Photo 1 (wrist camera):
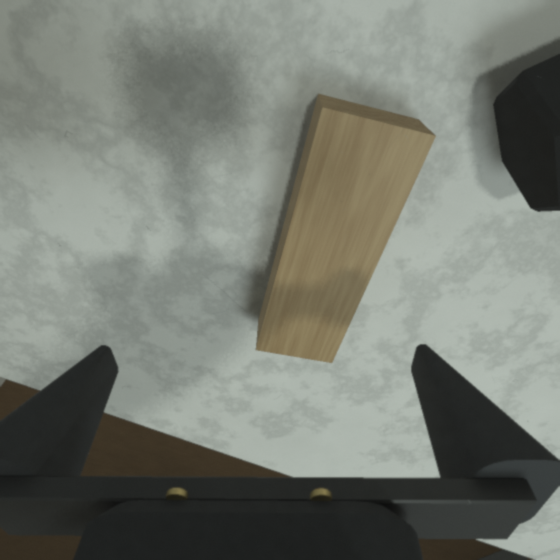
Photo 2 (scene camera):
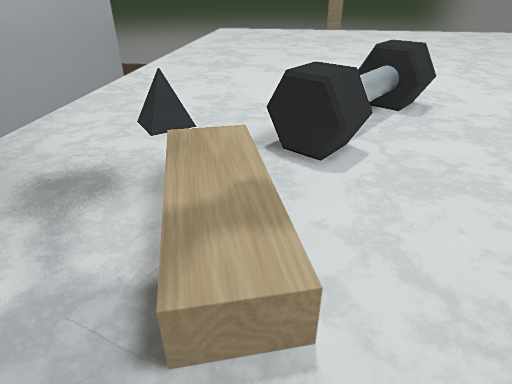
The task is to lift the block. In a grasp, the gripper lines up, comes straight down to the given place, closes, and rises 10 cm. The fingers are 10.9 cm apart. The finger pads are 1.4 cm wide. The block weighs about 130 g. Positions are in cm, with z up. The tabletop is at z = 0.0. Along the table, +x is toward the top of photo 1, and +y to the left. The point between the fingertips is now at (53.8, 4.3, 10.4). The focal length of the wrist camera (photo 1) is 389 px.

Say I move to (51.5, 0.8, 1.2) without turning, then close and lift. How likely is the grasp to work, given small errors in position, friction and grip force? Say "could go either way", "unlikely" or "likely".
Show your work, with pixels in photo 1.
Open fingertips: (239, 267) and (425, 265)
Their height above the table: 1.2 cm
Way in: clear.
The fingers overlap it by 1.5 cm from their tips.
Width at the pads: 5.4 cm
Once gripped, the pads press on it about 10° from head-on.
Weight: about 130 g
Center of mass: (326, 250), 1.3 cm horizontally from the middle of where it's gripped
The pads can hold that.
Answer: likely

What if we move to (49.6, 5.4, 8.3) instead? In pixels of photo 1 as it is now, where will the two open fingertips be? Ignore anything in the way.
(128, 383) and (359, 382)

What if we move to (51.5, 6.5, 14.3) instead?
(20, 495) and (360, 498)

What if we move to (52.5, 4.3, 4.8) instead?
(161, 289) and (378, 288)

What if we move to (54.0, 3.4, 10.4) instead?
(137, 353) and (440, 352)

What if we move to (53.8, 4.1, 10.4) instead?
(118, 358) and (417, 357)
